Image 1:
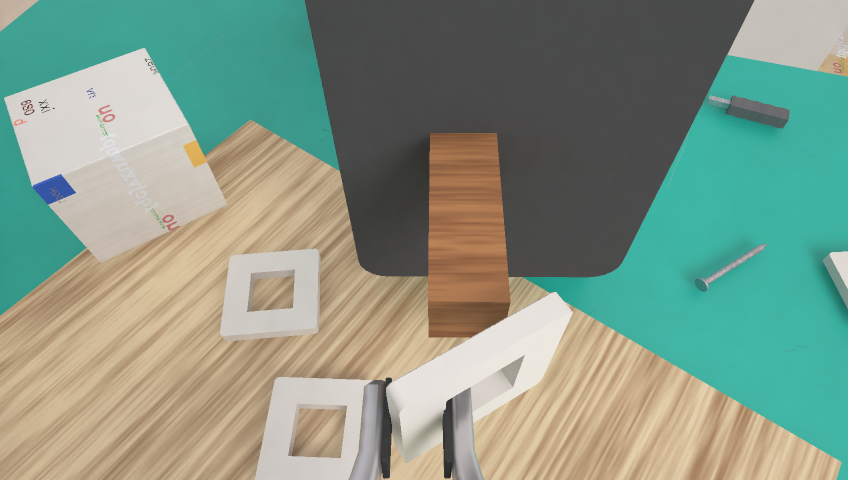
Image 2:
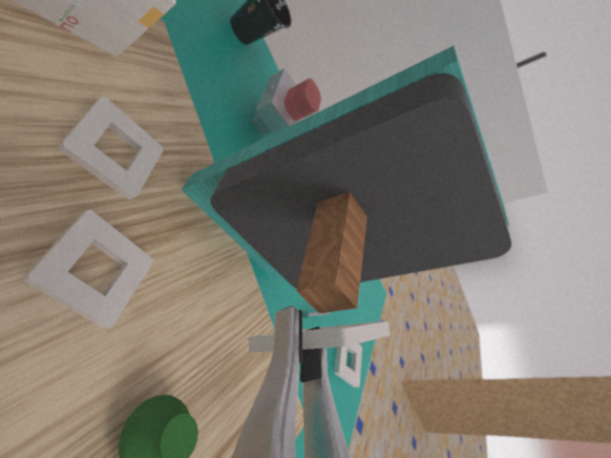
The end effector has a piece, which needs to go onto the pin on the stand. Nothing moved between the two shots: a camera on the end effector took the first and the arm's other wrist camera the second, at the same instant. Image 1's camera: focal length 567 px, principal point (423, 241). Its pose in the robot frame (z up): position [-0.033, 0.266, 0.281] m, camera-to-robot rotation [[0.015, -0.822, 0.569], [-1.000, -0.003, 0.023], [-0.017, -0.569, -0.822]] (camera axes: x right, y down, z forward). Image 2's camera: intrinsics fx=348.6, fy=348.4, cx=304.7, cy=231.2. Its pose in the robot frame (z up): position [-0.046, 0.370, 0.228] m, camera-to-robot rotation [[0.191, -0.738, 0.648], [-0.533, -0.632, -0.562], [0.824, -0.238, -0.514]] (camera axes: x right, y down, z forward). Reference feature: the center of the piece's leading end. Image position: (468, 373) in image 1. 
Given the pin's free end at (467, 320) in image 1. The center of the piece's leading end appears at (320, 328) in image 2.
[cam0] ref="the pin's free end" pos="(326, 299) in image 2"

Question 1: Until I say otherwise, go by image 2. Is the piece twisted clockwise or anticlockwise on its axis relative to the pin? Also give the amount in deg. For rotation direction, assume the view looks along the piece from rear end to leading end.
Clockwise, 1°

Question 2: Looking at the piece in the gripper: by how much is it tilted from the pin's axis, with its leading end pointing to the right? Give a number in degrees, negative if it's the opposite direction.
-17

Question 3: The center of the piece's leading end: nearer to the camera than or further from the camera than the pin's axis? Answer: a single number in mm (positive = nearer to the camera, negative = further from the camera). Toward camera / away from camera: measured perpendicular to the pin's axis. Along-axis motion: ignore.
-0.3

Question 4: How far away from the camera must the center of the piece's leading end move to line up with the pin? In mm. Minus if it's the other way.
-0.3

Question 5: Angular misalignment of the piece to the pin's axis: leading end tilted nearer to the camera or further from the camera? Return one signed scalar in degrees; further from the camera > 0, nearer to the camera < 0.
-27
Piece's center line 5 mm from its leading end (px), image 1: (480, 390)
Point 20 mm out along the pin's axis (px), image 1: (469, 396)
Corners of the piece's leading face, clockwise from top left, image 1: (384, 385), (557, 288), (527, 364), (394, 444)
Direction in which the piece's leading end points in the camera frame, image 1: [-0.51, -0.71, 0.49]
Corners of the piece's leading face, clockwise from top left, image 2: (245, 337), (305, 329), (388, 320), (343, 327)
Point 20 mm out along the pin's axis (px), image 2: (319, 341)
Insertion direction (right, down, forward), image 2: [0.19, -0.74, 0.65]
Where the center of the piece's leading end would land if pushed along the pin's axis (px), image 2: (325, 299)
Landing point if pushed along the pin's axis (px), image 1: (467, 321)

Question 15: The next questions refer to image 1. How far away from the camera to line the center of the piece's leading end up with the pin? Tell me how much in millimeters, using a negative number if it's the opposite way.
-0.5

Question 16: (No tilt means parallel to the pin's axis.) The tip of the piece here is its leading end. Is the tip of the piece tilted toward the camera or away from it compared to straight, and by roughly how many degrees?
Toward the camera, 3°
